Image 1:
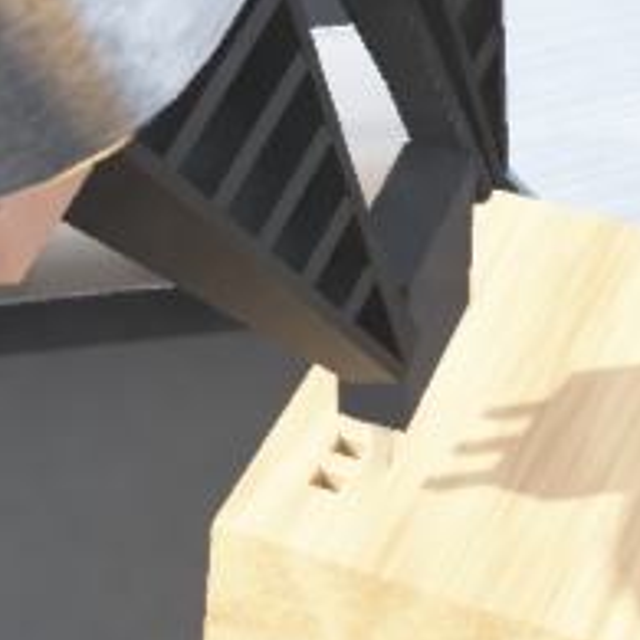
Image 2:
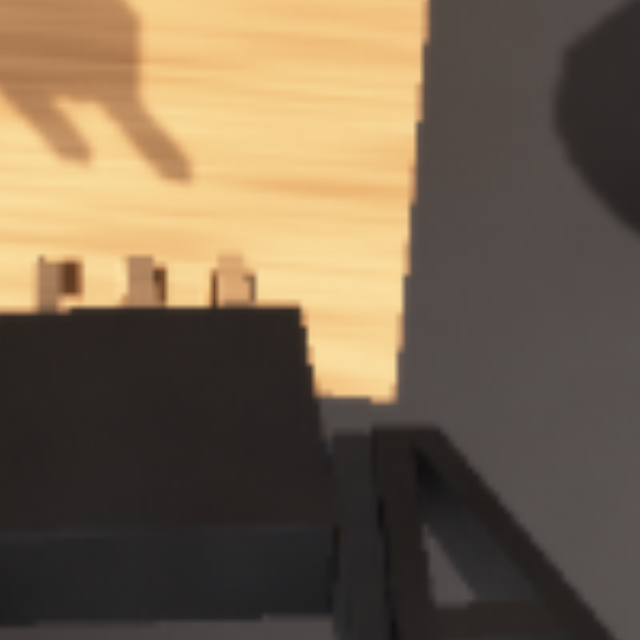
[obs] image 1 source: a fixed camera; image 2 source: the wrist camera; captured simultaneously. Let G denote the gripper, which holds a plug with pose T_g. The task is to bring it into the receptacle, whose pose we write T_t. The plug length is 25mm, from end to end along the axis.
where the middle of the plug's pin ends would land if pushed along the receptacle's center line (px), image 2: x=149, y=222
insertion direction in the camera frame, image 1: [0.03, 0.82, 0.57]
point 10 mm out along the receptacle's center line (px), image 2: x=119, y=387
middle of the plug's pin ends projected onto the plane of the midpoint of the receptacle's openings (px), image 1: x=398, y=462
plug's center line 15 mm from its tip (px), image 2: x=151, y=438
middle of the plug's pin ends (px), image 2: x=138, y=267
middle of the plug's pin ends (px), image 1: x=402, y=420
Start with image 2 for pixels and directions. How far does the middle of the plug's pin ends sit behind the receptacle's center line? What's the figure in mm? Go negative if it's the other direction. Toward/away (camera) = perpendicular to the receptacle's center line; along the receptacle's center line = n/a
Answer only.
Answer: -4
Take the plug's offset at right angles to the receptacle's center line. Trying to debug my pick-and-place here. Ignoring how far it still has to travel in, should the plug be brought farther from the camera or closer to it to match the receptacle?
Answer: Farther
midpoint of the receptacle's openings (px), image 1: x=350, y=445
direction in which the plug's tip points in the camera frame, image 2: [-0.04, -0.58, 0.81]
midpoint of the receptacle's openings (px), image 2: x=143, y=285
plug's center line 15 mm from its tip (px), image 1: x=405, y=300
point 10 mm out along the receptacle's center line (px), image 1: x=359, y=356
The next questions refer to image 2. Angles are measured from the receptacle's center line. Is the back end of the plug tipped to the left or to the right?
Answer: right
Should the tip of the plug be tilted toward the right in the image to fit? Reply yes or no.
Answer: yes
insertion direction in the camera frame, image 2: [0.13, -0.56, 0.82]
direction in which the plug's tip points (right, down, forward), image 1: [0.13, 0.72, 0.68]
